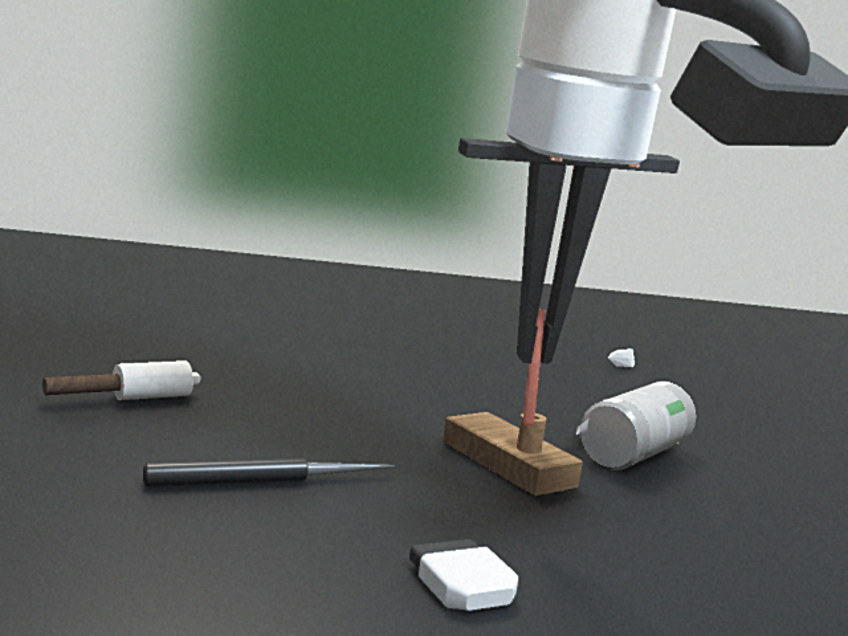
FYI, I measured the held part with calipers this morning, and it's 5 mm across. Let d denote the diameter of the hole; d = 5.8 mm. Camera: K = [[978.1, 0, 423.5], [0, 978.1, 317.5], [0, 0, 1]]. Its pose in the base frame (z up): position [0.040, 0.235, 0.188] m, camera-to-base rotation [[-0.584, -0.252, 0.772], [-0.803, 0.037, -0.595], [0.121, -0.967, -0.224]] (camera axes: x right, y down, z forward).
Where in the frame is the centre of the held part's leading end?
[528, 426]

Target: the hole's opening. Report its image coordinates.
[533, 416]

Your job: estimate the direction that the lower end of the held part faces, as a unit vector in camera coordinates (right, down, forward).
[-0.09, 1.00, 0.02]

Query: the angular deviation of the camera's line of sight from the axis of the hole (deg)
72

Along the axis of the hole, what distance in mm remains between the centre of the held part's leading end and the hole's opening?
13 mm

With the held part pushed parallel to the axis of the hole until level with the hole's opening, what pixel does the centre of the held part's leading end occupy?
[523, 454]

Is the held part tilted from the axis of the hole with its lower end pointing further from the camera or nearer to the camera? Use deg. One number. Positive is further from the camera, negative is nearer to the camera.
-11

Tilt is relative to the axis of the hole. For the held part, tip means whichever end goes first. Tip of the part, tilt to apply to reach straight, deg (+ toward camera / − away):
-11°

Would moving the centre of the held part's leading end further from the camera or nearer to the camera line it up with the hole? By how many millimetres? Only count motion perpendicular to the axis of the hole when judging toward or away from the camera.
56 mm further

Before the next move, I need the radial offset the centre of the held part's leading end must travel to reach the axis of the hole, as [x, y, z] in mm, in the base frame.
[38.3, -40.9, 0.0]

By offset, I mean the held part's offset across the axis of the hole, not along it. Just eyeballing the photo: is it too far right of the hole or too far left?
It's too far left.

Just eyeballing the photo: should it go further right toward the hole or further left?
It should go further right.

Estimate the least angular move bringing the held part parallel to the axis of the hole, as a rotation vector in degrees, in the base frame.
[-6, -10, 0]

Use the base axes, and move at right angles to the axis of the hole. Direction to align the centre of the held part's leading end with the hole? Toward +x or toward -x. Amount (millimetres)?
38 mm +x
